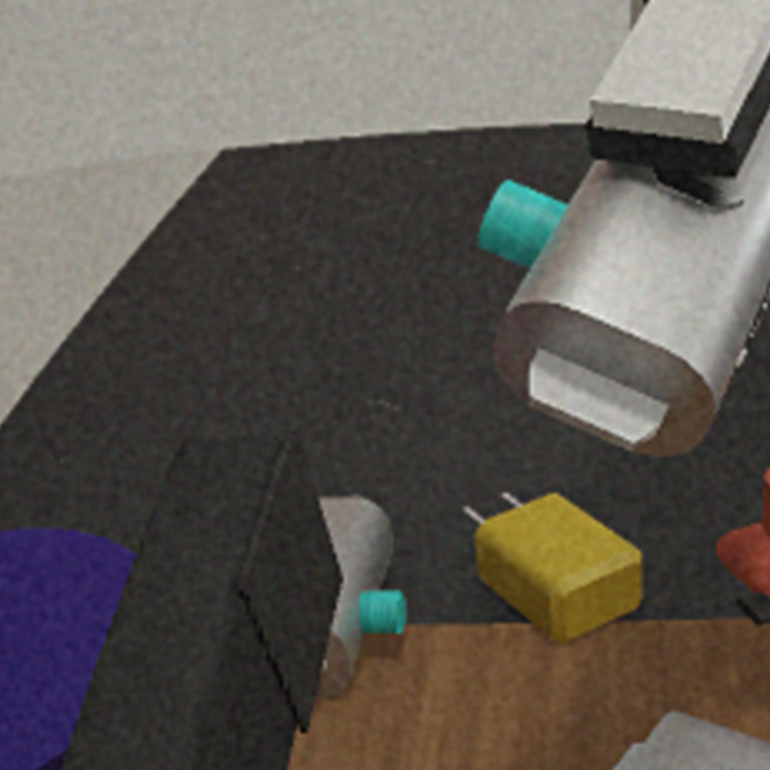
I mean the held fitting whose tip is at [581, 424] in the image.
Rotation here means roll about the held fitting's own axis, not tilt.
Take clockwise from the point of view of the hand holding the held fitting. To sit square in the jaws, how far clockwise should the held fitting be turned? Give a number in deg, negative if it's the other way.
21
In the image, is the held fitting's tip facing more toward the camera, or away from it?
toward
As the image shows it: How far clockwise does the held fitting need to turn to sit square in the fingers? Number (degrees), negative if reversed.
-21
